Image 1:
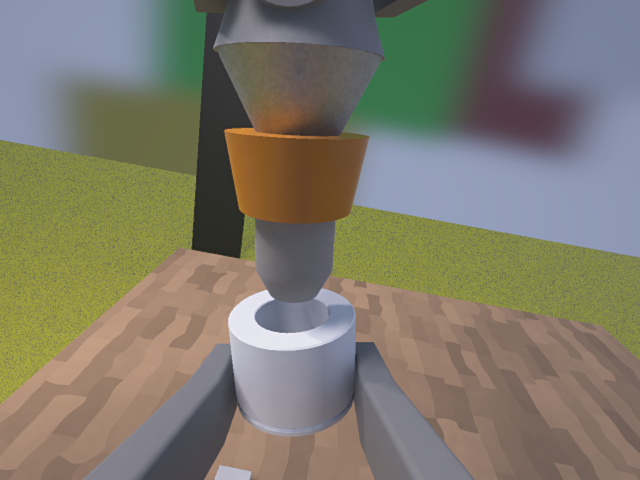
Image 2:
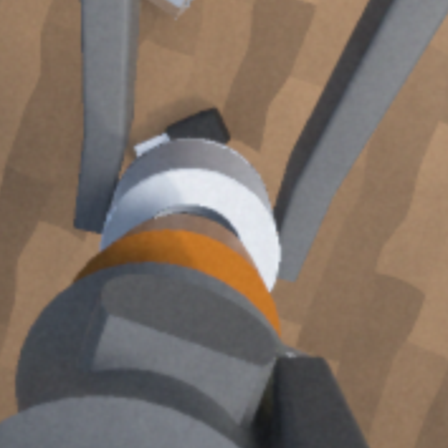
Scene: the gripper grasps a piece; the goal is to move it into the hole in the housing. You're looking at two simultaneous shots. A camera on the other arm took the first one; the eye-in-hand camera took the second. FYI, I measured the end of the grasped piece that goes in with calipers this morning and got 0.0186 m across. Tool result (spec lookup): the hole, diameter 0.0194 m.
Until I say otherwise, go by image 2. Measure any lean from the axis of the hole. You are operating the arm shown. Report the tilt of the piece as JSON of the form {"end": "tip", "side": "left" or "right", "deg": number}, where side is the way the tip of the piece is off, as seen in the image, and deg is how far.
{"end": "tip", "side": "right", "deg": 4}

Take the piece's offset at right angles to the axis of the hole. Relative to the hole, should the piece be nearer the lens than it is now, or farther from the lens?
Farther

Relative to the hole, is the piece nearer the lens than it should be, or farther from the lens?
Nearer
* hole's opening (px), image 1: (292, 312)
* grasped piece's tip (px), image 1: (293, 291)
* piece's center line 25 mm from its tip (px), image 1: (296, 192)
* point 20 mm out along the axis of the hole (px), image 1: (288, 240)
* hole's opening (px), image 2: (189, 255)
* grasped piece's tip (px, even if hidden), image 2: (189, 251)
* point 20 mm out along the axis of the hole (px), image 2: (188, 297)
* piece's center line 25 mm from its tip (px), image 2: (175, 306)
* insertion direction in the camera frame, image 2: [0.02, -0.20, 0.98]
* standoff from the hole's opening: 7.6 mm
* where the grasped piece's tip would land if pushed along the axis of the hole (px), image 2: (189, 237)
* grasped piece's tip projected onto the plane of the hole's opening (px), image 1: (294, 318)
